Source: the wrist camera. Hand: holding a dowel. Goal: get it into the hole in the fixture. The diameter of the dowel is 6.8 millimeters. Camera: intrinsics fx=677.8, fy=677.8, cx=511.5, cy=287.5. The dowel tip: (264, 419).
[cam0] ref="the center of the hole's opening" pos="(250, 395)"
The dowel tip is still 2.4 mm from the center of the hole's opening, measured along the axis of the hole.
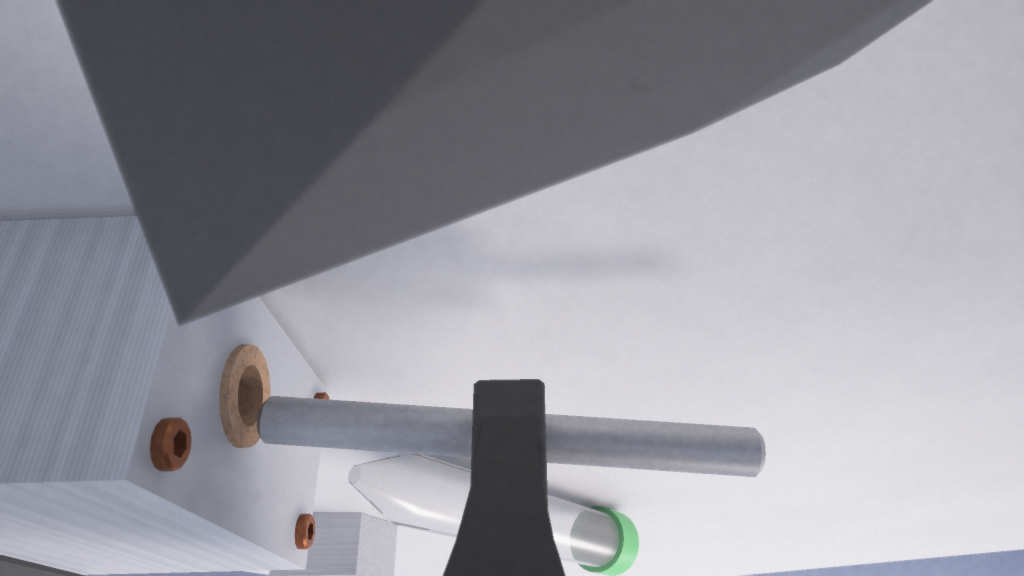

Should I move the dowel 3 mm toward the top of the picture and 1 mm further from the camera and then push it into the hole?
No. Tilt the dowel's tail end 5° toward the top of the picture, pivoting on its leading end. Then make that move, and push it straight in.
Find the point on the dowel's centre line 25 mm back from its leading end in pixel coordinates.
(437, 430)
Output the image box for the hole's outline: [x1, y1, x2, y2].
[237, 364, 262, 426]
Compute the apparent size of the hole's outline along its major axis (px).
62 px
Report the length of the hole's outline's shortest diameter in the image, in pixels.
25 px
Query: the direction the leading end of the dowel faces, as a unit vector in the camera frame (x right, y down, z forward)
[-1.00, -0.06, 0.04]
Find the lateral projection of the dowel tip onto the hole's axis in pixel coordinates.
(267, 394)
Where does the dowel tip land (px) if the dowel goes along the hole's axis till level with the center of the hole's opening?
(247, 419)
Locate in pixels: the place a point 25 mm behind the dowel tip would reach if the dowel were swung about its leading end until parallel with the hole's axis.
(437, 413)
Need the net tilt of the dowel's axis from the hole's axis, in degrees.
5°
